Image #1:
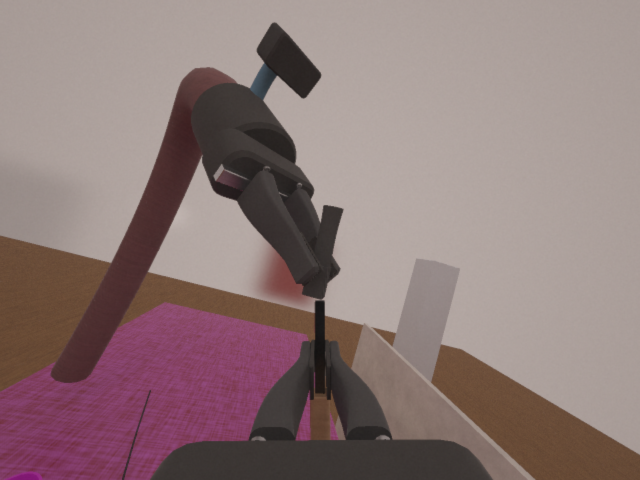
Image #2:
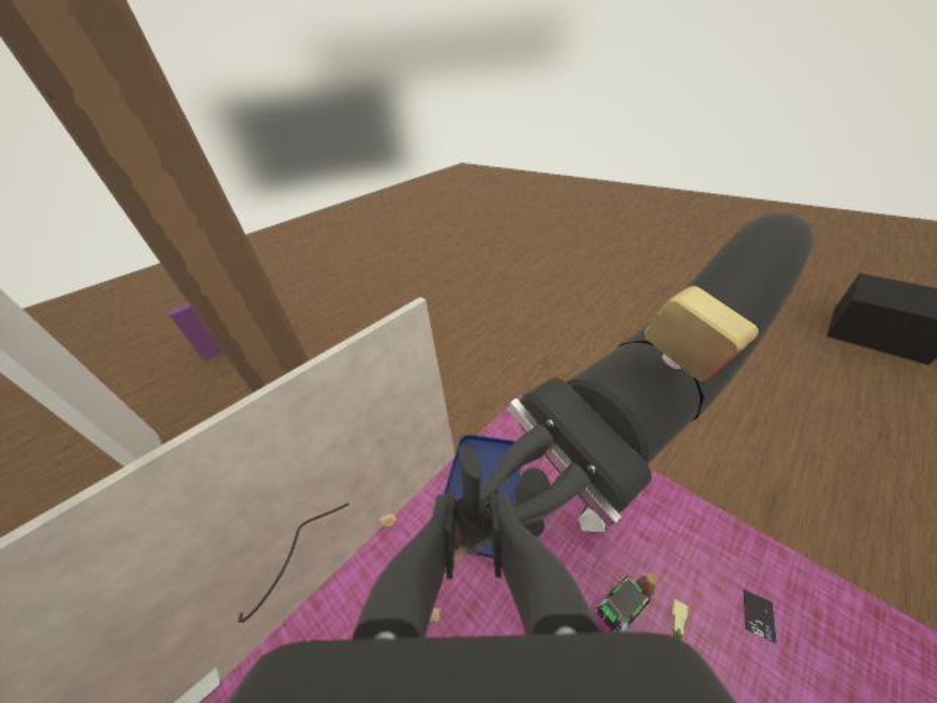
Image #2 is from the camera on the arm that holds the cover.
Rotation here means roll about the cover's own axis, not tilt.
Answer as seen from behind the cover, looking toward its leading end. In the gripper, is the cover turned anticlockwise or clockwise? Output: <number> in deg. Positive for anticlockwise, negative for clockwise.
25
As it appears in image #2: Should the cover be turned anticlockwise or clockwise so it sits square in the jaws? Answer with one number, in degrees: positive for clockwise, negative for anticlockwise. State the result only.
25
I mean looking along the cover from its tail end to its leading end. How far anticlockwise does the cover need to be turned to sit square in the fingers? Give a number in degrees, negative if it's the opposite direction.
-25
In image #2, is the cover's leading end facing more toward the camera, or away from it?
away
